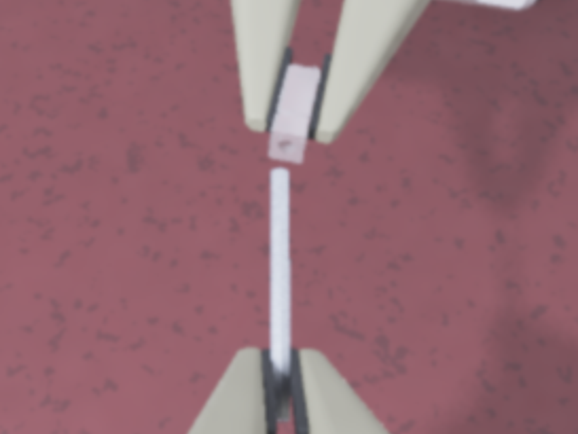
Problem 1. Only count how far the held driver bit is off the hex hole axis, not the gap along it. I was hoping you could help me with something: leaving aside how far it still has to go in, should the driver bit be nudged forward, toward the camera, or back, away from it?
back
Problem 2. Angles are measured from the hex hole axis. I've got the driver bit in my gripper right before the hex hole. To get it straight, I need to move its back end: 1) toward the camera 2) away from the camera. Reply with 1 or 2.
1
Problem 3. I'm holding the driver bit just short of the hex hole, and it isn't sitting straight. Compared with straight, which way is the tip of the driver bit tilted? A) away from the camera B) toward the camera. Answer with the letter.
B
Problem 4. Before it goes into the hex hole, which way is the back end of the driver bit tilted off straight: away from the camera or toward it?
The back end is tilted 9° away from the camera.
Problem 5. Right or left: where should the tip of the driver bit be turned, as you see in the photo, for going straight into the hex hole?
right
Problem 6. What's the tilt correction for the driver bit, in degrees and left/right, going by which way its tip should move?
12° right
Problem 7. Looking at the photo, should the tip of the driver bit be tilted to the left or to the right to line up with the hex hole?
To the right.
